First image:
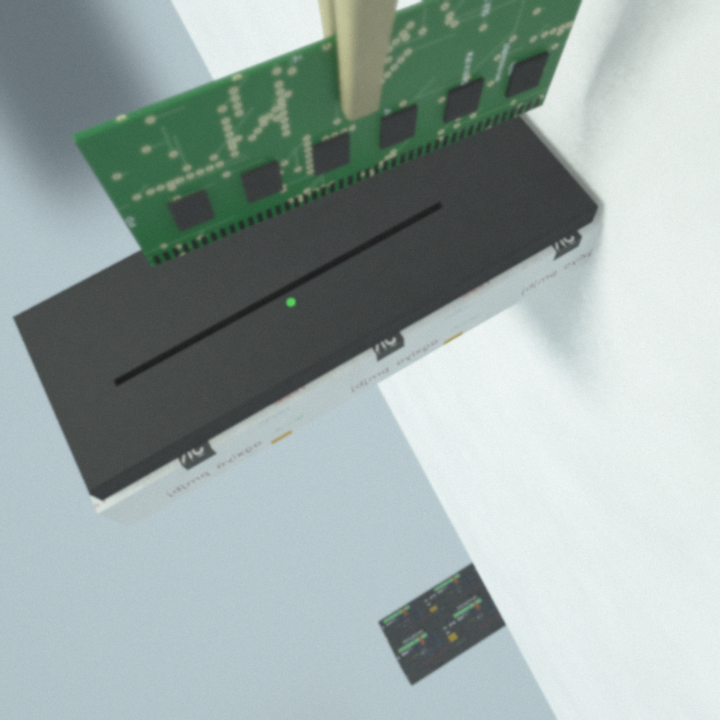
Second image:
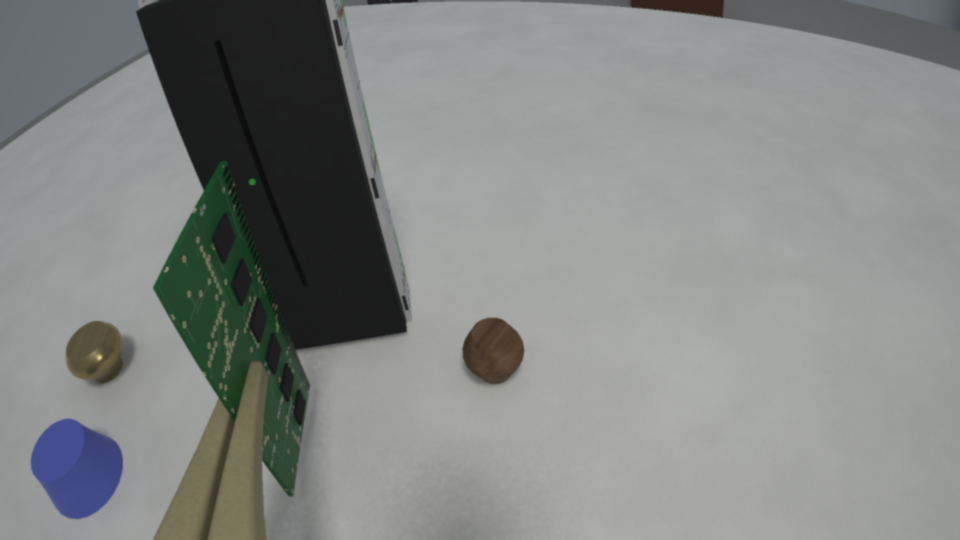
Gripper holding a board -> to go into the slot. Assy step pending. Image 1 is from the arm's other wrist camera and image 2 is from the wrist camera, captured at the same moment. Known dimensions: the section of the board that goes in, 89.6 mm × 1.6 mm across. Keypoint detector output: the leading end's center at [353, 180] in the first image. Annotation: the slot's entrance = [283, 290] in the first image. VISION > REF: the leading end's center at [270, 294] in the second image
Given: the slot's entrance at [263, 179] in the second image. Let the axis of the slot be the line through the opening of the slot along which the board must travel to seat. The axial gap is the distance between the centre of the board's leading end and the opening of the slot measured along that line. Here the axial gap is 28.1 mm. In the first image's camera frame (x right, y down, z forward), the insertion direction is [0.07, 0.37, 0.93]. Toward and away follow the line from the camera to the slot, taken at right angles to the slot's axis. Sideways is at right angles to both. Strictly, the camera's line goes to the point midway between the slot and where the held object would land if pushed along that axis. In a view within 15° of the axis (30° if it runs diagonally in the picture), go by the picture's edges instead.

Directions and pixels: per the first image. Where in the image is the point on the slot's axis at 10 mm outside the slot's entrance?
[276, 270]
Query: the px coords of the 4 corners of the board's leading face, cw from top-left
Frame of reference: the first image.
[160, 256], [530, 104], [533, 109], [162, 263]
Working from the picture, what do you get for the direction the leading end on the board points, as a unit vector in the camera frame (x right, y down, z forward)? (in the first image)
[0.00, 0.31, 0.95]
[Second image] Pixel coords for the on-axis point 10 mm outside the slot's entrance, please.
[257, 196]
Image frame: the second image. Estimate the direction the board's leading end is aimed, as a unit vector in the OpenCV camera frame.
[-0.05, -0.67, 0.74]
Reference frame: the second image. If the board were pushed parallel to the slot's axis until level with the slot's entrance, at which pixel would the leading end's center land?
[283, 235]
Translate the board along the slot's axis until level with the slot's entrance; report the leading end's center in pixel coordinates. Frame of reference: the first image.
[363, 249]
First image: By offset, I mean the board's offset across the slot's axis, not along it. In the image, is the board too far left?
No
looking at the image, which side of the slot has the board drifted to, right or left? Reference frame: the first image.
right
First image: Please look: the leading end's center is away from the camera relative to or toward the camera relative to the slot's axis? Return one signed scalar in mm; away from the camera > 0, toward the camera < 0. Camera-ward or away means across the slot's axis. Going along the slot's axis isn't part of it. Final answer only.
5.8
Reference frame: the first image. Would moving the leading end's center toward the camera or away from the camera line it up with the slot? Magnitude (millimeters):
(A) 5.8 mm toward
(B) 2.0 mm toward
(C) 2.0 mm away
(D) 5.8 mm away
A
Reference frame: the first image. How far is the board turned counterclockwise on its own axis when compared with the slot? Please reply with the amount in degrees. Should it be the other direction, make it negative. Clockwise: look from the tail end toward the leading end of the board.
-5
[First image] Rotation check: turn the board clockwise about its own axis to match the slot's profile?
No
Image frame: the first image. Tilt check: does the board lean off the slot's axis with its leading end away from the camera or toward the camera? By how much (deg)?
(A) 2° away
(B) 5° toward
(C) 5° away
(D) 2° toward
C
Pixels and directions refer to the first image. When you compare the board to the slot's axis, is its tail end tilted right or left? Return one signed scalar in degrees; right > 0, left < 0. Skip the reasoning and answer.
3
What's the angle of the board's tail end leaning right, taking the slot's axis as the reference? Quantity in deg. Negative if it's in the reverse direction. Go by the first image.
3
